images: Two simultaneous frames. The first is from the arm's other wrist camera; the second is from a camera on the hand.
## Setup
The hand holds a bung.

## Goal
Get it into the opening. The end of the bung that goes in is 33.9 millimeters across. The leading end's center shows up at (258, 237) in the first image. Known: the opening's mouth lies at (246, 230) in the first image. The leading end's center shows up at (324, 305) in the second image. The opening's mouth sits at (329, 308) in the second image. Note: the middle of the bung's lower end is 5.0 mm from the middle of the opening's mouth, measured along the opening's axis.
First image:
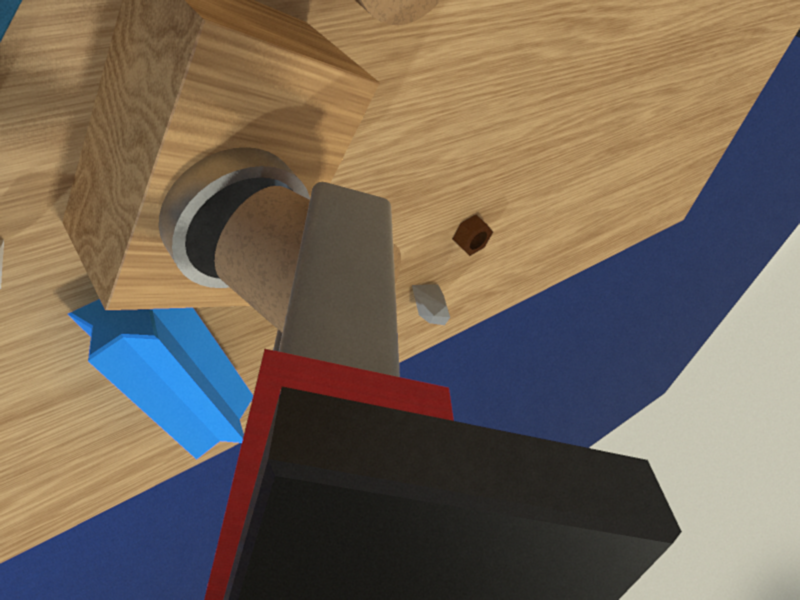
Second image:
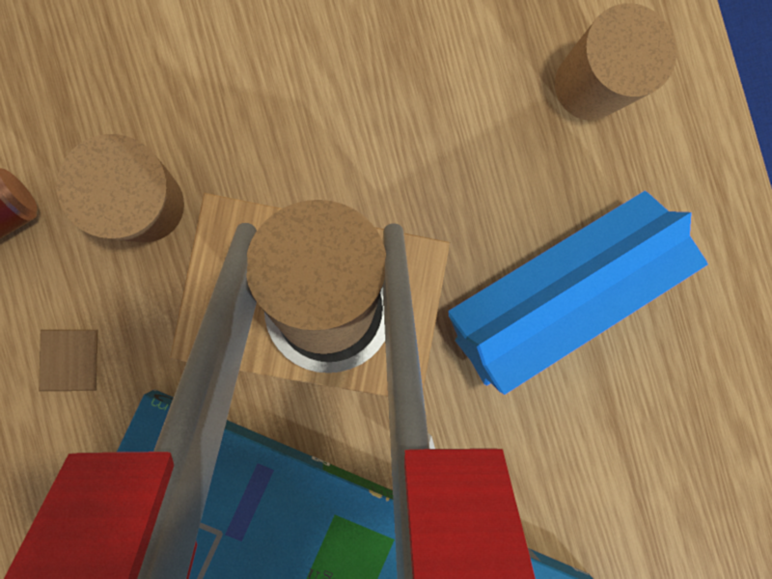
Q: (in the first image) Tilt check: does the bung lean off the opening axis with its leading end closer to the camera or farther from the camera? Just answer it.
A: closer
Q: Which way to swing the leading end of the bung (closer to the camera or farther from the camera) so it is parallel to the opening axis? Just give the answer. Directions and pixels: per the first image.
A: farther
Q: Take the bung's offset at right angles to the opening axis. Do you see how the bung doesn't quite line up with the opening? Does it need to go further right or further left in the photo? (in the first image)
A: It needs to go further left.
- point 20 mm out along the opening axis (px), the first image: (279, 275)
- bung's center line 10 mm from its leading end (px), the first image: (285, 254)
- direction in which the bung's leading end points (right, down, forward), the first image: [-0.79, -0.52, 0.32]
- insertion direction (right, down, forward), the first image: [-0.57, -0.64, 0.51]
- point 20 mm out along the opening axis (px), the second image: (330, 308)
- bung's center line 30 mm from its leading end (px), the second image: (318, 270)
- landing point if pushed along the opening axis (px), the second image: (324, 305)
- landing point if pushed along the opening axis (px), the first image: (250, 226)
